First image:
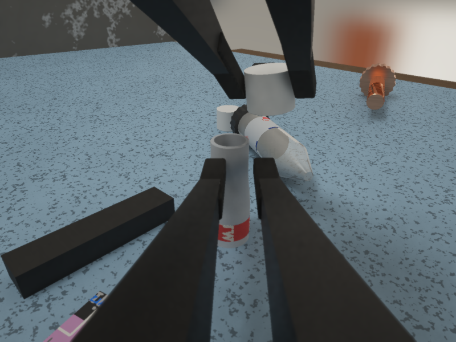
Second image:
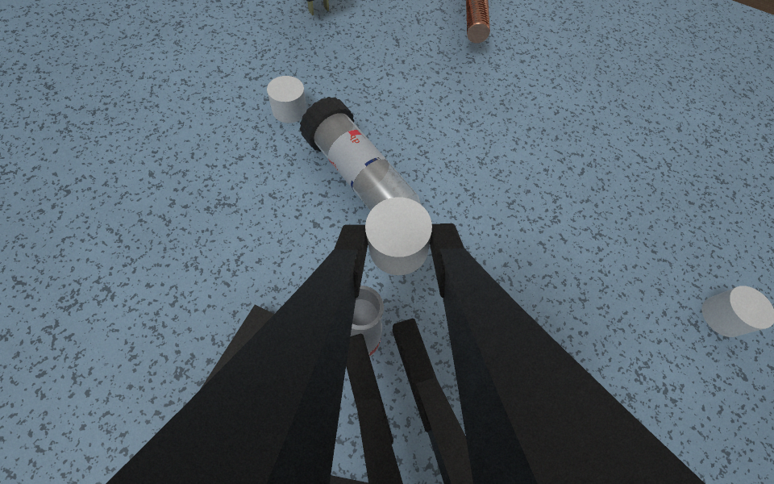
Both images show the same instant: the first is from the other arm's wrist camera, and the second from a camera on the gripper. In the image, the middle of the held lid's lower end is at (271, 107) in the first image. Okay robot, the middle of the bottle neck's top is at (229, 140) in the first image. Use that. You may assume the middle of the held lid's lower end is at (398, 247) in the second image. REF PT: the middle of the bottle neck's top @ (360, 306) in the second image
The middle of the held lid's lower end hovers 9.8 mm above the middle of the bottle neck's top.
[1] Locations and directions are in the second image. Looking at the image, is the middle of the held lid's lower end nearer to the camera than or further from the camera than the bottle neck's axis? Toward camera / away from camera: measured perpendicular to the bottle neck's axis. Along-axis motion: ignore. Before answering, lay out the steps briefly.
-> The second image: leading end at (398, 247), bottle neck at (360, 306)
The first image: leading end at (271, 107), bottle neck at (229, 140)
Let g be the gap along the axis, d the offset away from the second image's camera, and s the offset to the right in the second image
s ≈ 10.1 mm
In the second image it looks 22.2 mm out along the axis: 0.29 g + 0.95 d - 0.11 s = 22.2
In the first image it looks 14.7 mm out along the axis: 0.92 g + 0.35 d - 0.17 s = 14.7
Solving: g = 9.6 mm, d = 21.6 mm
=> further

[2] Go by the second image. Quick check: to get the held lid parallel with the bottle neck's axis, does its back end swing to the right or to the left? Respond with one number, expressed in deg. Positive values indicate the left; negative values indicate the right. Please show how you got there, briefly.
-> Leading end at (398, 247)
10 mm back along its center line: (398, 236)
If it were straight, that would be at (401, 234)
The difference has a component of 2.9 px to the left
At about 2.9 px/mm, that's 2.9 / 2.9 = 1.0 mm
Its back end leans asin(1.0 / 10) = 6° that way, so its leading end points to the right
=> -6

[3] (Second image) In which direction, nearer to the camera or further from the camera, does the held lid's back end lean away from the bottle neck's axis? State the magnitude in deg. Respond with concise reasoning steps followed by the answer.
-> Leading end at (398, 247)
10 mm back along its center line: (398, 236)
If it were straight, that would be at (401, 234)
The difference has a component of 1.5 px nearer to the camera
At about 2.56 px/mm, that's 1.5 / 2.56 = 0.6 mm
Its back end leans asin(0.6 / 10) = 3° that way, so its leading end points further from the camera
=> nearer, 3°

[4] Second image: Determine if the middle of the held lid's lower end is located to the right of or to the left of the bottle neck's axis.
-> right
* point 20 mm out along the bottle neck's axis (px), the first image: (230, 94)
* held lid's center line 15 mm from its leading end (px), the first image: (269, 74)
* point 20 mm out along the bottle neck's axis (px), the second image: (362, 288)
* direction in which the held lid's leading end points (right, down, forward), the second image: [0.04, 0.41, 0.91]
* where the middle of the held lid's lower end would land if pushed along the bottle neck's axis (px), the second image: (396, 258)
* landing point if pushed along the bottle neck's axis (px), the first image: (269, 128)

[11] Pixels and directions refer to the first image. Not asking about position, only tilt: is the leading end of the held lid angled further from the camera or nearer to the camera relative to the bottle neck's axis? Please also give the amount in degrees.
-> further, 1°

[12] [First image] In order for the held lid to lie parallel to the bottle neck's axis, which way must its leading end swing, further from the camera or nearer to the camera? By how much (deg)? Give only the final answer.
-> nearer, 1°
